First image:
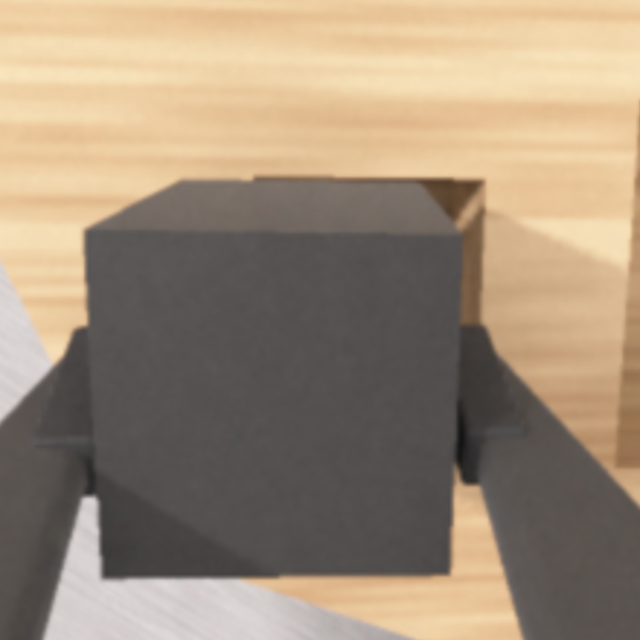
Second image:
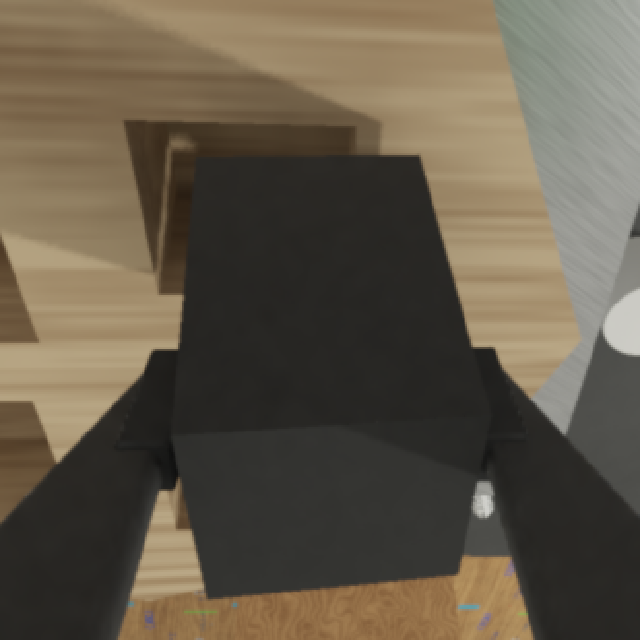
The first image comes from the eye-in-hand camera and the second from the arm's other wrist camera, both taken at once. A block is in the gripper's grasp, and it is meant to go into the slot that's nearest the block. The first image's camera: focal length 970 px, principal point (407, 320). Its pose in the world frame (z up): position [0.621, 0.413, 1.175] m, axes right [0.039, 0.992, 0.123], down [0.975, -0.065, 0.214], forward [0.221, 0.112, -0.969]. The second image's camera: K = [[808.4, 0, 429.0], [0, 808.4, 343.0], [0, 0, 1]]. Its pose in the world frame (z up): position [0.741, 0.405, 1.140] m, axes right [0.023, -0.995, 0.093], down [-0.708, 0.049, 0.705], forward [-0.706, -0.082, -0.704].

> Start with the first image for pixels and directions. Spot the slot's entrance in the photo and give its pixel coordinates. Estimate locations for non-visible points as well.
(369, 292)
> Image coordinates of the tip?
(302, 296)
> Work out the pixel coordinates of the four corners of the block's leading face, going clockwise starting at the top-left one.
(182, 178), (419, 182), (414, 406), (188, 406)
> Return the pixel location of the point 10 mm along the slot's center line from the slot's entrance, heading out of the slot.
(375, 304)
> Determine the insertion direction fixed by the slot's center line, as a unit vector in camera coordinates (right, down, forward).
[-0.12, -0.21, 0.97]
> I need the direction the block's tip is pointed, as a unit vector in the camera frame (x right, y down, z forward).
[-0.06, -0.23, 0.97]
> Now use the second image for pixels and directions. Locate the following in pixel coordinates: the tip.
(312, 244)
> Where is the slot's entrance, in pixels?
(249, 216)
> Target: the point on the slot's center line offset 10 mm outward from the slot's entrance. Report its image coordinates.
(246, 250)
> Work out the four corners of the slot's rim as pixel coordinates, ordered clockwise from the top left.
(123, 120), (356, 126), (352, 294), (158, 294)
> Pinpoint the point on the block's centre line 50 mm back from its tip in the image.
(331, 467)
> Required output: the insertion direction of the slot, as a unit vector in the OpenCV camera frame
[-0.09, -0.70, 0.70]
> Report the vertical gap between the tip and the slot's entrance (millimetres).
7.2 mm
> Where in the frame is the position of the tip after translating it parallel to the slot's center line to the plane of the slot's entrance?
(312, 220)
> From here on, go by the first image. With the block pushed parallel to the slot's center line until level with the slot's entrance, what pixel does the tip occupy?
(301, 288)
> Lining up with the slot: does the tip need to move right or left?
right
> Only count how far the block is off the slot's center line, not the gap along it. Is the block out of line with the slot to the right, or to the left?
left
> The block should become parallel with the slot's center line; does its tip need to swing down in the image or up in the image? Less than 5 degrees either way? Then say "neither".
neither
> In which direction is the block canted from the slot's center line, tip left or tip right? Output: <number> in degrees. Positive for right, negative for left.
3.6
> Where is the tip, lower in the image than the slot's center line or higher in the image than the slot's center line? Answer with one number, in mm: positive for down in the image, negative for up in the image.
-1.0
